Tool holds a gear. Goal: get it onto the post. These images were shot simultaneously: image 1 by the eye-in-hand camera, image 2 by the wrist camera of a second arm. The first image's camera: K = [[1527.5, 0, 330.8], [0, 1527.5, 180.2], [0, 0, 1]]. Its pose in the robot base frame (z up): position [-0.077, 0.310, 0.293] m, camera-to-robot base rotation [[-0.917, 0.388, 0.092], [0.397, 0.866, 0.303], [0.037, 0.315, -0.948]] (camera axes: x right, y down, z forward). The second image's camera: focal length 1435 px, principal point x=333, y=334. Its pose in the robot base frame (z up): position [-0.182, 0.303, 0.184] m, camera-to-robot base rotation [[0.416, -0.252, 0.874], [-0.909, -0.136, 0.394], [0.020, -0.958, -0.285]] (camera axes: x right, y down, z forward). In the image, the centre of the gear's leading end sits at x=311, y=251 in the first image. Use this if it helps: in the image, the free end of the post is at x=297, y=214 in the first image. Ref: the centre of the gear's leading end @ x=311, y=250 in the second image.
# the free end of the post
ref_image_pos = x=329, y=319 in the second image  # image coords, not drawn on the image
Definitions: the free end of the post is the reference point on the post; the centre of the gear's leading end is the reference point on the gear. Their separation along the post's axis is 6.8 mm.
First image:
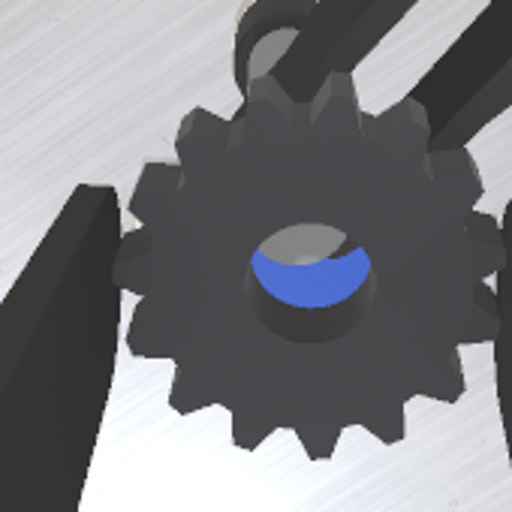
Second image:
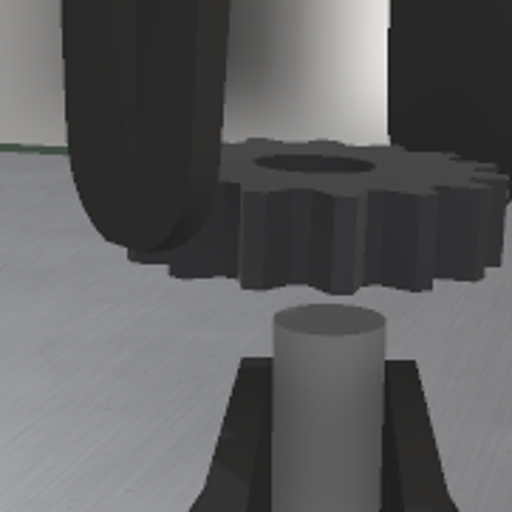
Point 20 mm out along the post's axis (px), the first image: x=302, y=287
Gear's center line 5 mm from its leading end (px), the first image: x=310, y=270
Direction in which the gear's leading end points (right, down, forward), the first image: [0.00, -0.32, 0.95]
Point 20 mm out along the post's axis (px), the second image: x=333, y=117
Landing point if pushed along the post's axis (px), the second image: x=310, y=317
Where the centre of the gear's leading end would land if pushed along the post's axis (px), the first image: x=309, y=228
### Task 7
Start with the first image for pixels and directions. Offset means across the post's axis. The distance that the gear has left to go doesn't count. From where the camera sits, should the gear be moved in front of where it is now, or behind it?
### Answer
in front
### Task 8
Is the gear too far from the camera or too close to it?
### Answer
Too far from the camera, by 1.6 mm.
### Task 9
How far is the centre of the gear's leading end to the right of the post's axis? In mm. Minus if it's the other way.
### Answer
+1.1
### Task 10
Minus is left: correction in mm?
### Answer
-1.1 mm
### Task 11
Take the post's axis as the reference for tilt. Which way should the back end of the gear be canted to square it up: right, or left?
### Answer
It should be canted right.
